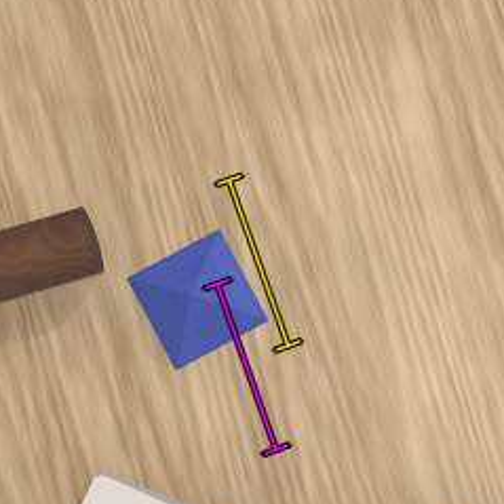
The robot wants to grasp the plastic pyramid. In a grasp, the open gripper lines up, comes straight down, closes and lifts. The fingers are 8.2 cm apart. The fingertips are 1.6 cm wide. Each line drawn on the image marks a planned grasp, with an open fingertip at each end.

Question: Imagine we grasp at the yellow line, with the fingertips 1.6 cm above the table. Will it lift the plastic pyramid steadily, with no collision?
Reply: No
